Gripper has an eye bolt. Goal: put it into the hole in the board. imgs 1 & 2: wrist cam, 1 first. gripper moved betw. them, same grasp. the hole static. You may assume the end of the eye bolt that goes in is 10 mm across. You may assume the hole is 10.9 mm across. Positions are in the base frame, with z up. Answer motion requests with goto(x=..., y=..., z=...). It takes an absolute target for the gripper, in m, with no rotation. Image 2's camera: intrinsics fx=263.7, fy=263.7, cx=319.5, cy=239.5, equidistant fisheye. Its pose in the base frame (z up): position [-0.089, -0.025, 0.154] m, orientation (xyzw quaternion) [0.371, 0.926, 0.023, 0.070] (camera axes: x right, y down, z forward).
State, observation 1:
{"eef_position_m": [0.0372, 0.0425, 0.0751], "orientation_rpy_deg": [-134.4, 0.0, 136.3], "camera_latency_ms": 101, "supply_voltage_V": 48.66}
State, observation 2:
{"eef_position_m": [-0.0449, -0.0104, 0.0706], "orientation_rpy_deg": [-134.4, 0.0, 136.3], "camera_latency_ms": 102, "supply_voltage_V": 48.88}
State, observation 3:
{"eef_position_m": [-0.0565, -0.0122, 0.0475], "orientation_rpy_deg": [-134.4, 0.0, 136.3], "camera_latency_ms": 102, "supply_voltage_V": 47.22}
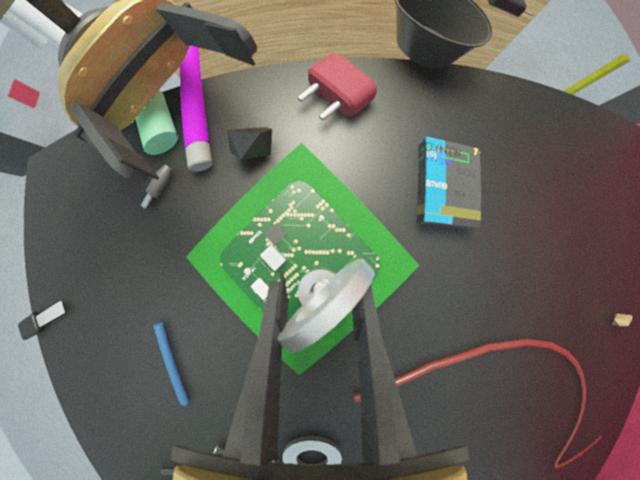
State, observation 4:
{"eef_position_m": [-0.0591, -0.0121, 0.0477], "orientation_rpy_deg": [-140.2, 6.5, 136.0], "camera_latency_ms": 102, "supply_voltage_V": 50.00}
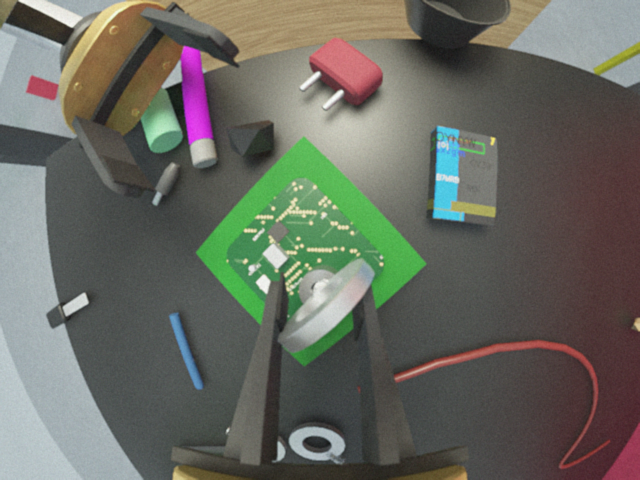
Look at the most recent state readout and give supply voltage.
50.00 V

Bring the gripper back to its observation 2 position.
goto(x=-0.0449, y=-0.0104, z=0.0706)
